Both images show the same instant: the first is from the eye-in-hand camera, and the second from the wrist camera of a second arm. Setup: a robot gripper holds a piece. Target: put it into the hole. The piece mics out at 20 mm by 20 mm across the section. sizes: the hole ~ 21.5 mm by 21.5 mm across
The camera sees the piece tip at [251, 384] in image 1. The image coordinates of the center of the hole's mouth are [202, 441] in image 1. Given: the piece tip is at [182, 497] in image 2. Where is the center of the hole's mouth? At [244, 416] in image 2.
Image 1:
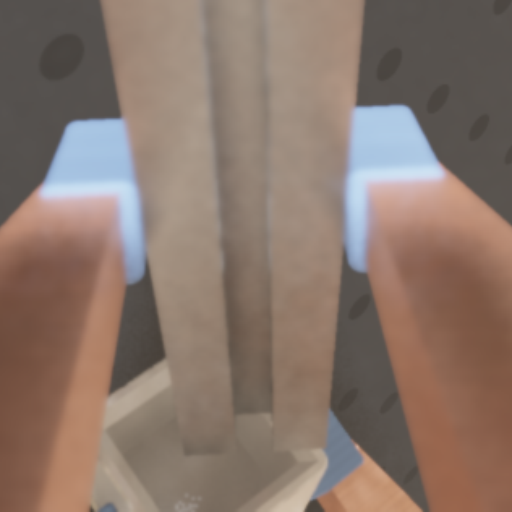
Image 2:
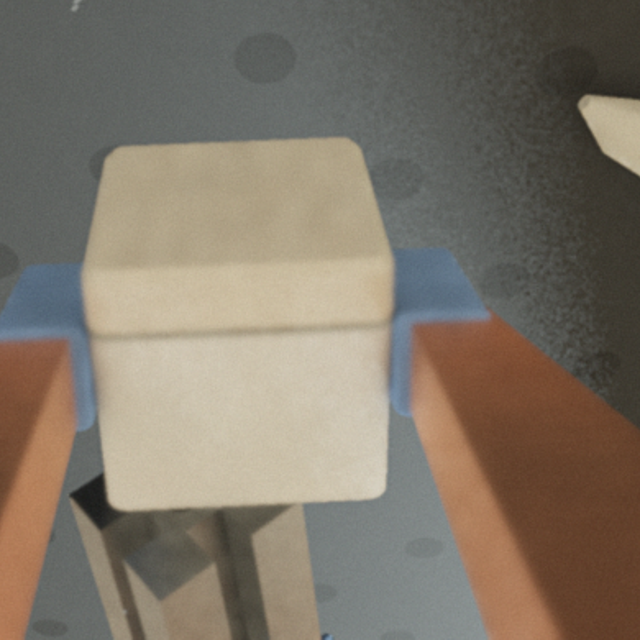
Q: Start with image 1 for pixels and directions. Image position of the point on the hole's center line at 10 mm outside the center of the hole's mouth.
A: [208, 417]

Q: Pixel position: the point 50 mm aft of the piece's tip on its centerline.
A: [242, 193]

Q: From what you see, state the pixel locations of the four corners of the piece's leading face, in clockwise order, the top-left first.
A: [183, 326], [314, 319], [325, 448], [184, 455]

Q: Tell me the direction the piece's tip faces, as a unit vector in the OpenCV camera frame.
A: [0.02, 0.66, 0.75]

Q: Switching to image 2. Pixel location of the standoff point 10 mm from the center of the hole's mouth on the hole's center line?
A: [247, 483]

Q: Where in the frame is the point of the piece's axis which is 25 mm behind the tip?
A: [211, 623]

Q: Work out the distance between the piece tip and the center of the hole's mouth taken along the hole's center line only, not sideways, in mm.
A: 11.5 mm

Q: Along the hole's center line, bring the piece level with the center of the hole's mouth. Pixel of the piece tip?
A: [176, 420]

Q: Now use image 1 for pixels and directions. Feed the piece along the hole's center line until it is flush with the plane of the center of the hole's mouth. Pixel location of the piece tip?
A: [243, 413]

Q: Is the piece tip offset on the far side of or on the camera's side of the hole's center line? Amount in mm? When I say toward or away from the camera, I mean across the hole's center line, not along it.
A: far side, 6.0 mm

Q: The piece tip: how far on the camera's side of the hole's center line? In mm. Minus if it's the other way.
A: -6.0

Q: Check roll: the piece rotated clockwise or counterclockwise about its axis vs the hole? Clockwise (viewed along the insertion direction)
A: clockwise

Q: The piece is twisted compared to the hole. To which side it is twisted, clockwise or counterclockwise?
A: Clockwise

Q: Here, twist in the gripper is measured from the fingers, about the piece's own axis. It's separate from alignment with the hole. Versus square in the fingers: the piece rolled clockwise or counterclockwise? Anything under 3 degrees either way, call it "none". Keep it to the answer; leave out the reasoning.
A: none
